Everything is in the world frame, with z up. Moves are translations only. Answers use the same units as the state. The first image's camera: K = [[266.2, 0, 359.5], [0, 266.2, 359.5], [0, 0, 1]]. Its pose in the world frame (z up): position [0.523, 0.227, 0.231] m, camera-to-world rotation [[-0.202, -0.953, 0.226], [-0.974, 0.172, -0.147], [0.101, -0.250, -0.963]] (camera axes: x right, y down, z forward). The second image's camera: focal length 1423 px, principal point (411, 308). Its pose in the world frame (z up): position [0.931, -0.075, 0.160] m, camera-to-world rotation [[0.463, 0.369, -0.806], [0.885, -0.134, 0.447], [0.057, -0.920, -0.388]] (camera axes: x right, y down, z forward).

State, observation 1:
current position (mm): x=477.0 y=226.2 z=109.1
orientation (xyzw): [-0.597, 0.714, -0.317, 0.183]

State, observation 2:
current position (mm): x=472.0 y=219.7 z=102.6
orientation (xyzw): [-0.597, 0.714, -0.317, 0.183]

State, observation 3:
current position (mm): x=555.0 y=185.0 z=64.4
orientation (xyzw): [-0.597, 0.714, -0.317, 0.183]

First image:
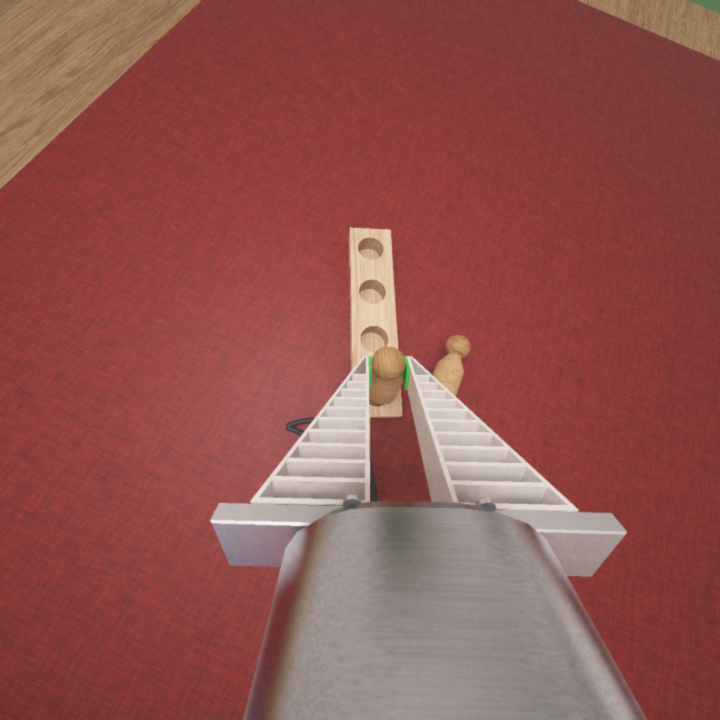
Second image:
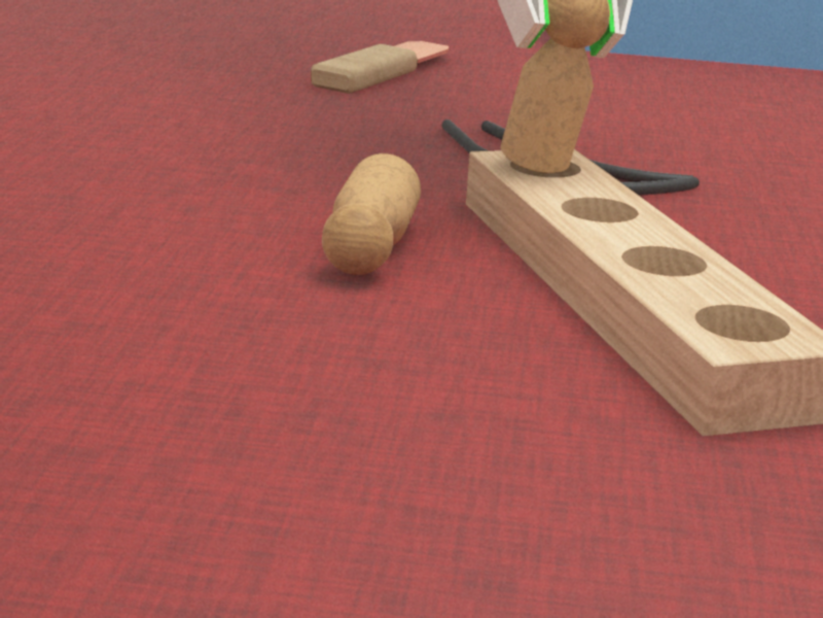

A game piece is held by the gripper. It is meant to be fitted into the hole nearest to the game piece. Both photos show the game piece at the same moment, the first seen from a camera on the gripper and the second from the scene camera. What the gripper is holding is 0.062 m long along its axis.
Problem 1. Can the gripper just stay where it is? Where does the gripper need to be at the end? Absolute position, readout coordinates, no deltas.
x=555.0 y=185.0 z=64.4
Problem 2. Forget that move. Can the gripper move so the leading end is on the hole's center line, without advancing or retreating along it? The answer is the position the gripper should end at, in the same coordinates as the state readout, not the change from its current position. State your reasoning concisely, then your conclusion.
Now at x=555.0 y=185.0 z=64.4
Move by x=0.4 y=4.5 z=0.0
x: 555.0 + 0.4 = 555.4
y: 185.0 + 4.5 = 189.5
z: 64.4 + 0.0 = 64.4
Answer: x=555.4 y=189.5 z=64.4
